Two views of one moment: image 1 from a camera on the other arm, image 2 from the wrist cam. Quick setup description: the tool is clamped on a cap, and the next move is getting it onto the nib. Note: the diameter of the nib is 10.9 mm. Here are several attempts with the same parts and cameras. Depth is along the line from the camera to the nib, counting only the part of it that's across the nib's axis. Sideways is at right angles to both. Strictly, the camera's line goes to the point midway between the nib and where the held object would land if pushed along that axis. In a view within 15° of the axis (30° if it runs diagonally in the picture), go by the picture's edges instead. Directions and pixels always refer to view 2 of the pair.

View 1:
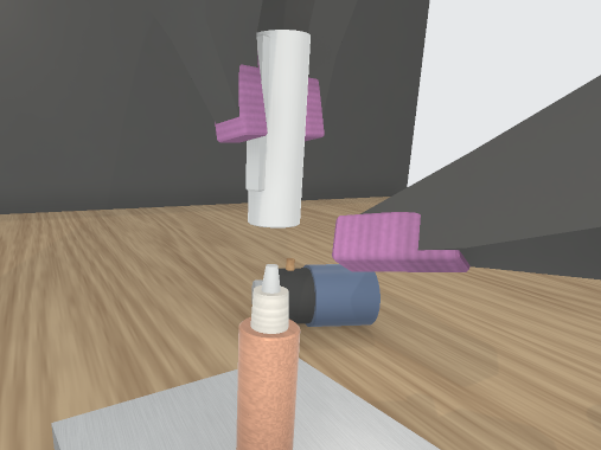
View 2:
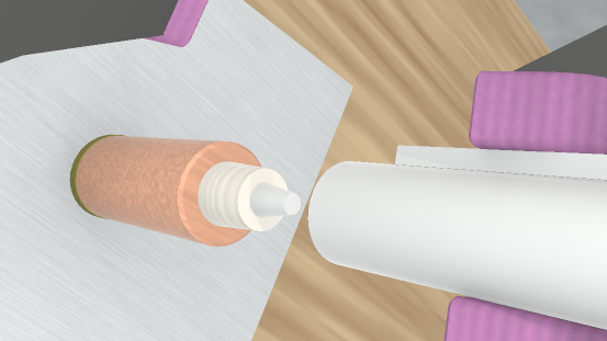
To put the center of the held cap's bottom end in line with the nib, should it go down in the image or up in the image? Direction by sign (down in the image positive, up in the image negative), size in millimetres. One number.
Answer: 0.0
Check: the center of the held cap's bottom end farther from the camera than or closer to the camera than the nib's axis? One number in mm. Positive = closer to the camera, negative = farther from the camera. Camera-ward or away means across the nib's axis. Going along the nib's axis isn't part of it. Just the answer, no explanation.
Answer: 0.0
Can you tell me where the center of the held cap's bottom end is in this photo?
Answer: (346, 212)
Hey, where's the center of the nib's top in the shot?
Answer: (292, 204)
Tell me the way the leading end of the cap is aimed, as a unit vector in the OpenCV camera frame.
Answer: [-0.65, 0.05, 0.75]
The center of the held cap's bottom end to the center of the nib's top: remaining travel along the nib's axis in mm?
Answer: 12.0 mm

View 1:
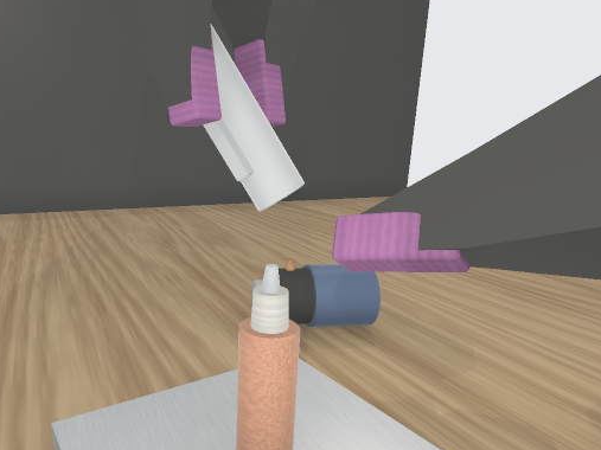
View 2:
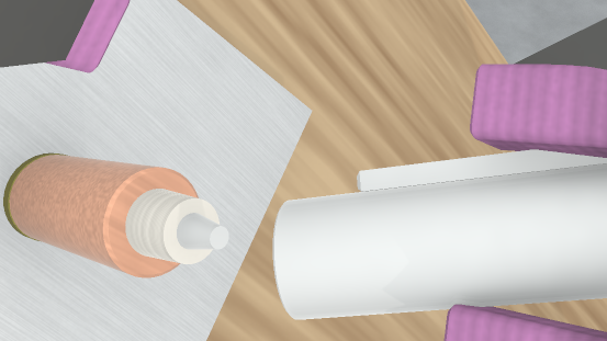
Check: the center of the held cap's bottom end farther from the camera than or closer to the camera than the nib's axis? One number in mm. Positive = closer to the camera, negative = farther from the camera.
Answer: 2.1
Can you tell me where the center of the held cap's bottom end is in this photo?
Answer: (292, 258)
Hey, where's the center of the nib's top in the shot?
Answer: (219, 237)
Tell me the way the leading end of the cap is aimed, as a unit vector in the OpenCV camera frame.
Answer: [-0.96, 0.16, 0.25]
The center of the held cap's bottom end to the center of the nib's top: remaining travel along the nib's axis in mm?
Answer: 18.9 mm
